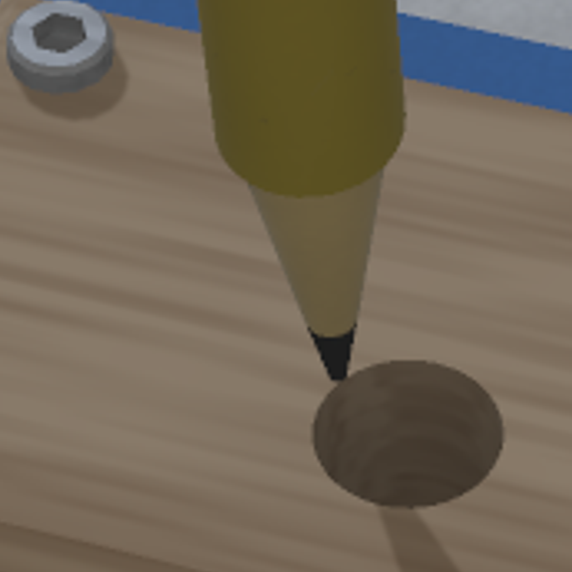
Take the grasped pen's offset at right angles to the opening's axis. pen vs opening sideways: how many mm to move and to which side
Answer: 4 mm, right
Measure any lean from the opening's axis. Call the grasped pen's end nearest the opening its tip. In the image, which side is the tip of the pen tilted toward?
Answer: Right
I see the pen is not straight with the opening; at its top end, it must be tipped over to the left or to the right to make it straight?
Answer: It must be tipped to the right.
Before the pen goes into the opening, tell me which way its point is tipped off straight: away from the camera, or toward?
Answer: Away
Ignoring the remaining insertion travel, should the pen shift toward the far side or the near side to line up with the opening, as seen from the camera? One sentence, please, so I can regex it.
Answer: It should shift toward the near side.
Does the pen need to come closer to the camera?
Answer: Yes.
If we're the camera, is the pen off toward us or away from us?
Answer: away from us
